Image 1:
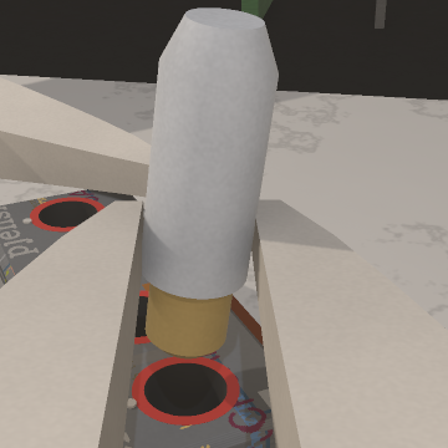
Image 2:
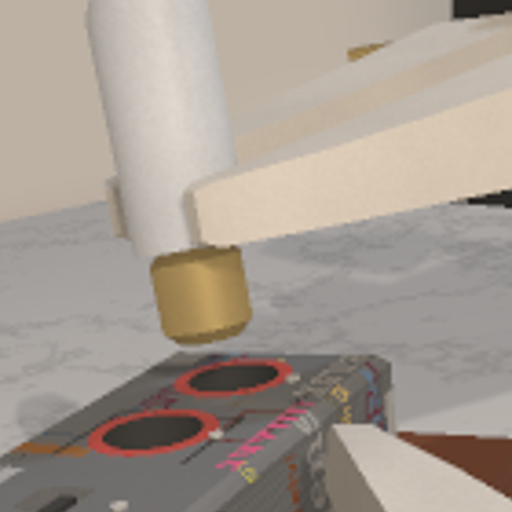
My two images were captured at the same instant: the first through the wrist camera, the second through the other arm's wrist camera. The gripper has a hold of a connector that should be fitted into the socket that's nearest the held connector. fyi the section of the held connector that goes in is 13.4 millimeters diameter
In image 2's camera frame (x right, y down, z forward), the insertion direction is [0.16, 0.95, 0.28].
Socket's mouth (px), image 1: (185, 388)
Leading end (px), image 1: (184, 341)
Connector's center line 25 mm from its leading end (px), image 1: (201, 207)
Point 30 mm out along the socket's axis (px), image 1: (183, 228)
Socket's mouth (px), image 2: (233, 377)
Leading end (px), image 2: (210, 338)
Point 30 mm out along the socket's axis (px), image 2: (207, 177)
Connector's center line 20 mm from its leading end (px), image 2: (183, 203)
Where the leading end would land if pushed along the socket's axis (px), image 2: (216, 383)
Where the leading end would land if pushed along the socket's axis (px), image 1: (185, 376)
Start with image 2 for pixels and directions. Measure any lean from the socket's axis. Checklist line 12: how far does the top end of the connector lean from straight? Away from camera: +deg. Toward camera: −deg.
6°
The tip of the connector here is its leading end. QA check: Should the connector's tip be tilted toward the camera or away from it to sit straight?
The tip should be tilted 6° away from the camera.
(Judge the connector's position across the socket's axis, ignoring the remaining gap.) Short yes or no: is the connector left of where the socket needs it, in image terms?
Yes
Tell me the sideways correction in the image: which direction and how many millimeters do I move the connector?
Right, 3 mm
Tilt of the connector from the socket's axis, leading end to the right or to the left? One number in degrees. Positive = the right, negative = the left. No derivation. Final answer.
4
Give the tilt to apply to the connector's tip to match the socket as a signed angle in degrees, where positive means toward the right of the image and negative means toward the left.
-4°
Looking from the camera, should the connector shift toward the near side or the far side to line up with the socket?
Far side
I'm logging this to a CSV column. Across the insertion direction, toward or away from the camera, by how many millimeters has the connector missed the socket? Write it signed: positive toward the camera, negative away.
2
